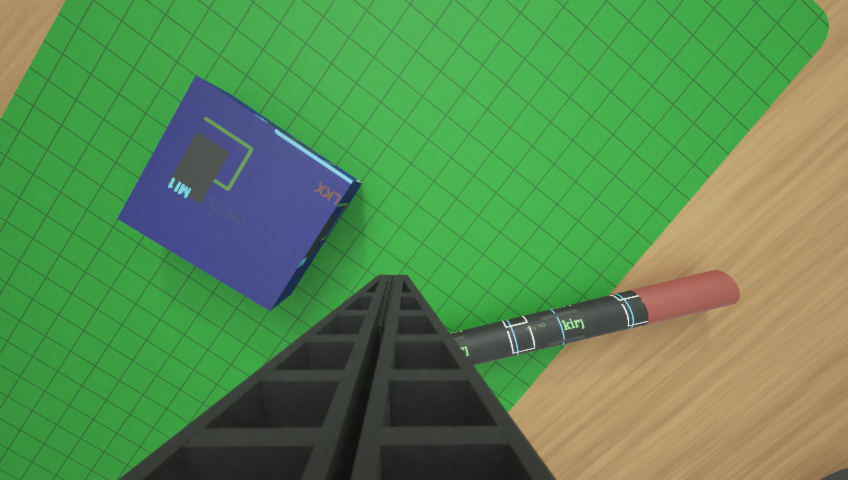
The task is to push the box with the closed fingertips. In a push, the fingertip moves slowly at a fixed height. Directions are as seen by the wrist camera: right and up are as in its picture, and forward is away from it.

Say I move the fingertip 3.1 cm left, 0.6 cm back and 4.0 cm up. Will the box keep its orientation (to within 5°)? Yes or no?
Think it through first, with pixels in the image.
The push goes from (393, 287) to (315, 189).
In the image, it goes mostly up.
The center of mass is at (249, 199). Projected to the push's height, it's at (243, 199).
The push's line passes right of the center of mass.
Pushing up, right of the center of mass, turns it counterclockwise.
Answer: No
